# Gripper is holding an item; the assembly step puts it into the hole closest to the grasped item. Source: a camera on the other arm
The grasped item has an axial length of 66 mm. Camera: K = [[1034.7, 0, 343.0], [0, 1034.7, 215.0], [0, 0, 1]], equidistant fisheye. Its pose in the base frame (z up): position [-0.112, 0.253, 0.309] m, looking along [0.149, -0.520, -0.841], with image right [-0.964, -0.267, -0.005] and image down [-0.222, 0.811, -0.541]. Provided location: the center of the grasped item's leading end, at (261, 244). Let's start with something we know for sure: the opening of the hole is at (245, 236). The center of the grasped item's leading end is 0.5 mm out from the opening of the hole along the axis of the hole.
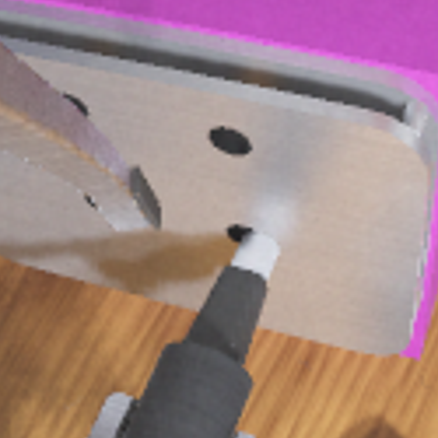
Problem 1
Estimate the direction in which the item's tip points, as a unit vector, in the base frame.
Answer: [-0.03, -1.00, -0.08]
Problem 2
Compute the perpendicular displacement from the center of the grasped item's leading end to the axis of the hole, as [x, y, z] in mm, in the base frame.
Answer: [4.5, 0.0, 1.0]
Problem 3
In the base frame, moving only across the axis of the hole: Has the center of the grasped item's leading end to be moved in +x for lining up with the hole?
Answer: yes
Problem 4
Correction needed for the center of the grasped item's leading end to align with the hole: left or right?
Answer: left
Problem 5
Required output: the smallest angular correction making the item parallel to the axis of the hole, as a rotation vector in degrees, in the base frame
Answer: [-5, 0, 2]
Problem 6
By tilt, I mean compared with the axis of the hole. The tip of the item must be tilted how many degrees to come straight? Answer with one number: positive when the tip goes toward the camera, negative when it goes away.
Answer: +4°
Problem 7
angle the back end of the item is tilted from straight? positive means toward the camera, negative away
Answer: +4°
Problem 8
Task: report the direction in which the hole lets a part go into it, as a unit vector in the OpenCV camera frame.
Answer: [0.27, -0.81, 0.52]
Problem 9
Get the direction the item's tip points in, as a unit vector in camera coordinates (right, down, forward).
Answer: [0.29, -0.76, 0.58]
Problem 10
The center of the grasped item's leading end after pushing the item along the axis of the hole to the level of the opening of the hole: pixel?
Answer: (261, 242)
